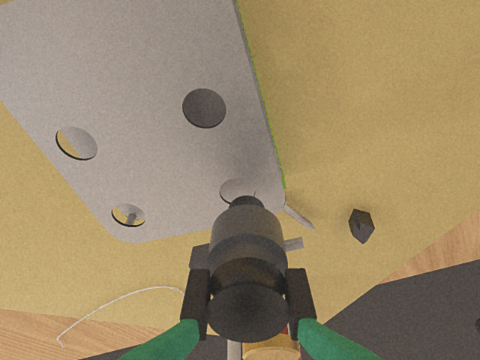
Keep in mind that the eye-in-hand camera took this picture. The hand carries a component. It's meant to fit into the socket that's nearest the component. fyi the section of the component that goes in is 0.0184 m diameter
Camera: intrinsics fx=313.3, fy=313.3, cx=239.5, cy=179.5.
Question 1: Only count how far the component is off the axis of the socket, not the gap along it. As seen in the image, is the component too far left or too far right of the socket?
Too far right
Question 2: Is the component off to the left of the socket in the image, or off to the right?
It's off to the right.
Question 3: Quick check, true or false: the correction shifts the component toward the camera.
True
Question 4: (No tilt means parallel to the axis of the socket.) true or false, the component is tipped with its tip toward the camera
false
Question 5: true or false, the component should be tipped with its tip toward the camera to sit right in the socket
true
